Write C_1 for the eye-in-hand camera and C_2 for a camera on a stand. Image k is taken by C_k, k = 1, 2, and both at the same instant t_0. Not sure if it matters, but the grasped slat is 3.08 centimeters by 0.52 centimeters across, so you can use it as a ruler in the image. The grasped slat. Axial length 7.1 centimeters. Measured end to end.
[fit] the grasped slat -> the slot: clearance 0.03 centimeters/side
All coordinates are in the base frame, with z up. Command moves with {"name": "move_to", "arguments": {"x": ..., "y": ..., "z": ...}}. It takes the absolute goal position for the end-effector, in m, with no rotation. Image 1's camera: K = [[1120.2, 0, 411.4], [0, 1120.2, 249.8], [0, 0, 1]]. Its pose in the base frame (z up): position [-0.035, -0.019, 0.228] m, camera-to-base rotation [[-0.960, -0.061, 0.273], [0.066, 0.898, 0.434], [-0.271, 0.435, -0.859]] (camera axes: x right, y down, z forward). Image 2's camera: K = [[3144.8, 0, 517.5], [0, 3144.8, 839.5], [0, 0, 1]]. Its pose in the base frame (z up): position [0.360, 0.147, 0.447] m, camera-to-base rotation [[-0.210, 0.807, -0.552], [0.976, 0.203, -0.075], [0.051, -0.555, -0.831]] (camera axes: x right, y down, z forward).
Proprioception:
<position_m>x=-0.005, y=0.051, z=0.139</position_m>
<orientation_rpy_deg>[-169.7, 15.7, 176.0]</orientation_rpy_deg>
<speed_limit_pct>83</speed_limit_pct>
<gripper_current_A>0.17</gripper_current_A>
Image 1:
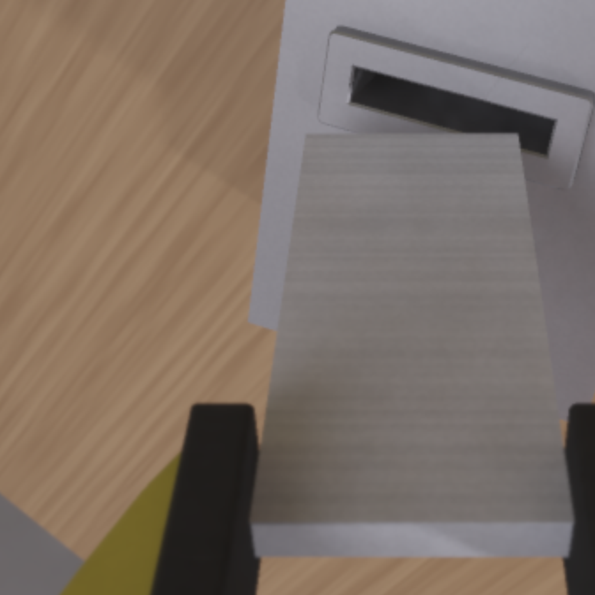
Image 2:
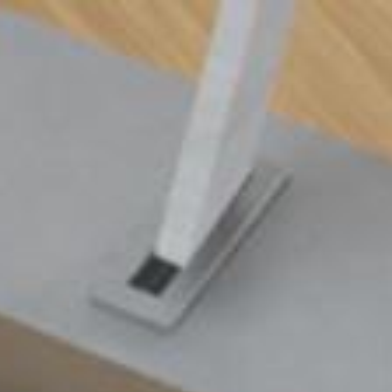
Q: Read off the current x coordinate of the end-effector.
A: -0.005 m
